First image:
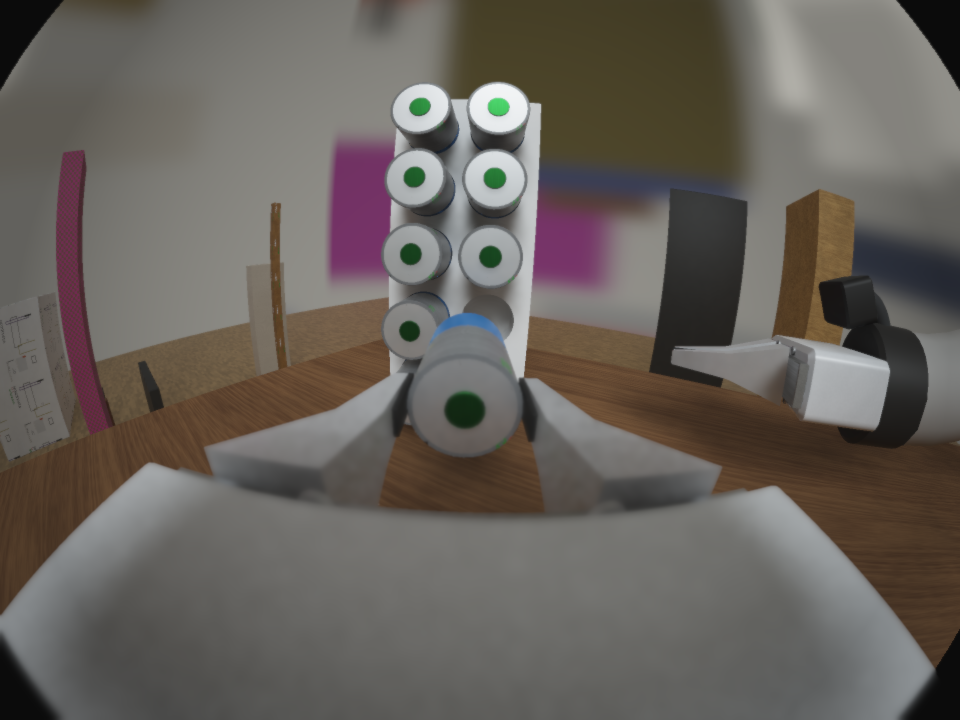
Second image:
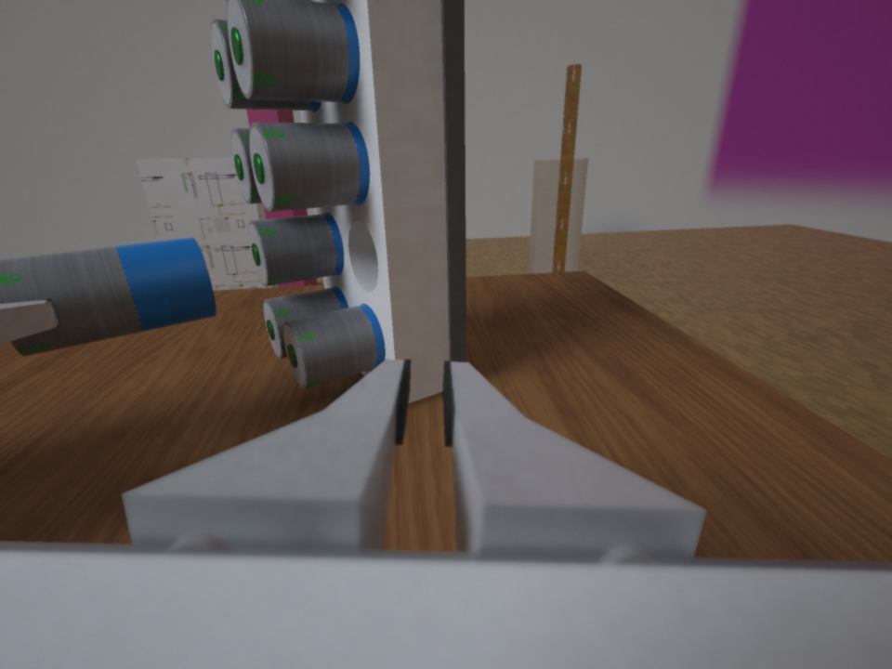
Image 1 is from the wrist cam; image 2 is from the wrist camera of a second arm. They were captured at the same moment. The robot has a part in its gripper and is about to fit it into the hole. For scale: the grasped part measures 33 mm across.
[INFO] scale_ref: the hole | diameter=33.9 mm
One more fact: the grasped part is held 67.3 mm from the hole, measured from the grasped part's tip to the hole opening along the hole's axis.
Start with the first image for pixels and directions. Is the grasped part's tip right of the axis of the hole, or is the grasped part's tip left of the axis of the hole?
Left
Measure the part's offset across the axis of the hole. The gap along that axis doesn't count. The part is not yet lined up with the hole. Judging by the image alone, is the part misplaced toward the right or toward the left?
Toward the left
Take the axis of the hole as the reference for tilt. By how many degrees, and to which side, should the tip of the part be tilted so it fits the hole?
3° to the right
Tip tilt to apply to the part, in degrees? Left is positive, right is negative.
-3°
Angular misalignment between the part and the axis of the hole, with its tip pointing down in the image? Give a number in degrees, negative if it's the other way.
0
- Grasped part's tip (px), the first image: (467, 349)
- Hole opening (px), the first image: (487, 320)
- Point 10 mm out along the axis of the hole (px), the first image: (487, 323)
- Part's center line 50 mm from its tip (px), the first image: (465, 393)
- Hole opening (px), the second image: (362, 257)
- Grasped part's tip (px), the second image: (204, 277)
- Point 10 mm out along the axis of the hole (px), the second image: (342, 260)
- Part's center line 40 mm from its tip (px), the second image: (84, 297)
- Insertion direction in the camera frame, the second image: [0.83, -0.24, 0.50]
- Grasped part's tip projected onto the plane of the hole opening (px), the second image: (356, 254)
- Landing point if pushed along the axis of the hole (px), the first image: (475, 320)
